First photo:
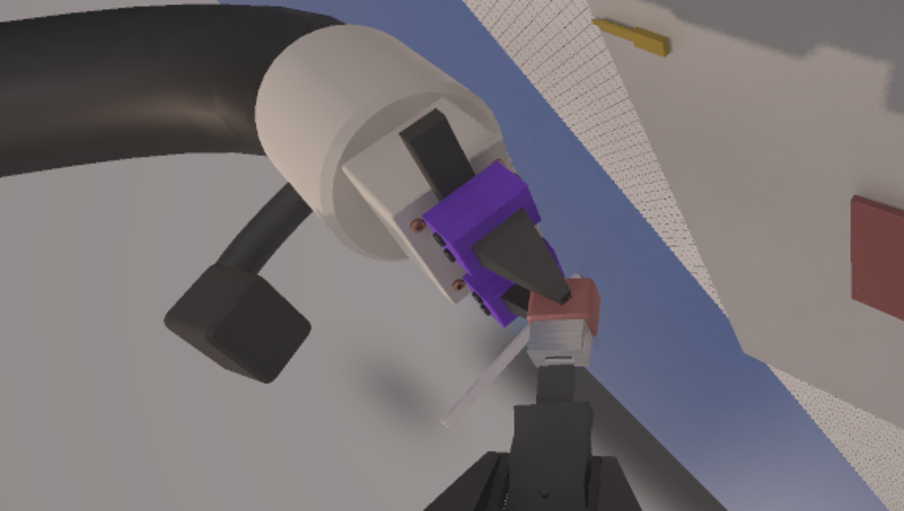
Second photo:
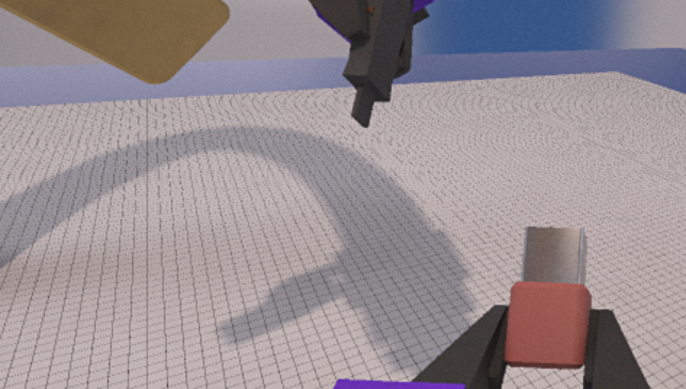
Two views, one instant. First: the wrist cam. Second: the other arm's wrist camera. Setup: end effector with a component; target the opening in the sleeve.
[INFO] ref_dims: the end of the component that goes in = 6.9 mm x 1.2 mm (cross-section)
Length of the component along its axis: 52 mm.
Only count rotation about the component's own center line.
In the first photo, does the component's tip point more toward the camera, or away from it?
away

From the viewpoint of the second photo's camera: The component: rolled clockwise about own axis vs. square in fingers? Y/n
yes

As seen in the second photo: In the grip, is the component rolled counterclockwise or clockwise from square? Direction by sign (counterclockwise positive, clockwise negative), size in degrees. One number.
-8

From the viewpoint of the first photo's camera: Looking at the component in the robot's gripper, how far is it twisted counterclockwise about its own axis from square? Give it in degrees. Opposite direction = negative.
8
